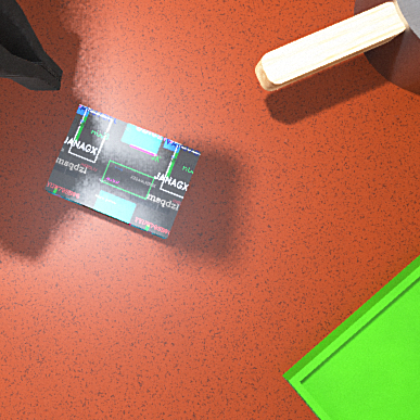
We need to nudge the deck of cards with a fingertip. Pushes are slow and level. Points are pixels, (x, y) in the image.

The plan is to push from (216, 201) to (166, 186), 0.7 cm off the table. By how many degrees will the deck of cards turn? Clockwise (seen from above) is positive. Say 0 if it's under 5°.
0
